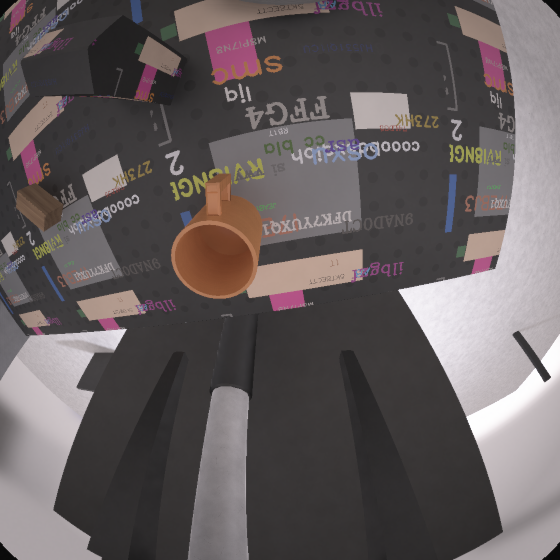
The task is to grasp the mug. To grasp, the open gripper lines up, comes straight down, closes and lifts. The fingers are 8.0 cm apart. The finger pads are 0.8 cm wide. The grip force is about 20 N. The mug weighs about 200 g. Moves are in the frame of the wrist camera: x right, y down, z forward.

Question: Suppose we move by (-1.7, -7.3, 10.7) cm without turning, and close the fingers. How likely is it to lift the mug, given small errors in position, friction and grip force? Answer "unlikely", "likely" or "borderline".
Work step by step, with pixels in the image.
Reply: Open fingertips: (211, 246) and (295, 243)
Their height above the table: 5.5 cm
Way in: clear.
The fingers overlap it by 3.0 cm from their tips.
Width at the pads: 0.4 cm
Once gripped, the pads press on it head-on.
Weight: about 200 g
Center of mass: (223, 234), 3.6 cm horizontally from the middle of where it's gripped
The pads can hold that.
Answer: likely
